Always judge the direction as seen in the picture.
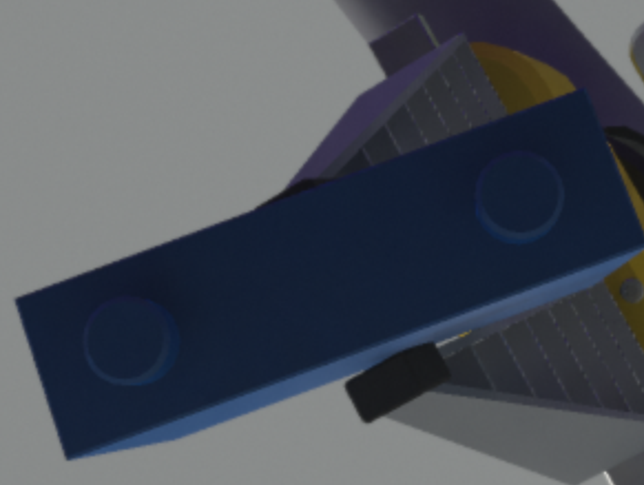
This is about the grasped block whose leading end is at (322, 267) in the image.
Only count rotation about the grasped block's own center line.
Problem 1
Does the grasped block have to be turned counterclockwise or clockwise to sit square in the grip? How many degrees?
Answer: 8° counterclockwise
